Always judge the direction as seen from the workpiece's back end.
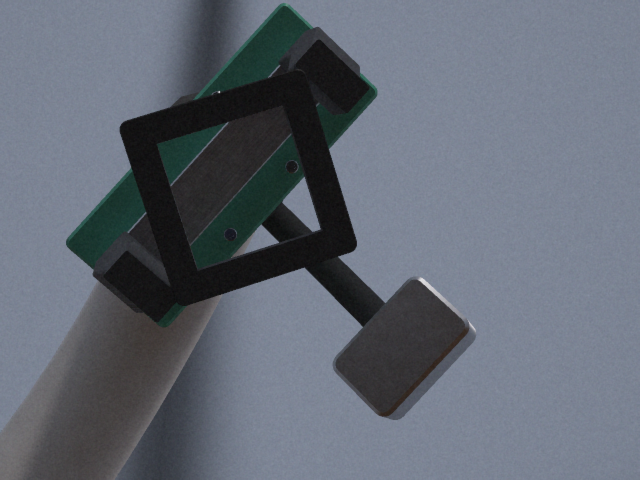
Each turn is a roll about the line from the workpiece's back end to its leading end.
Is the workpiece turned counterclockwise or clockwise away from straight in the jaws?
Counterclockwise
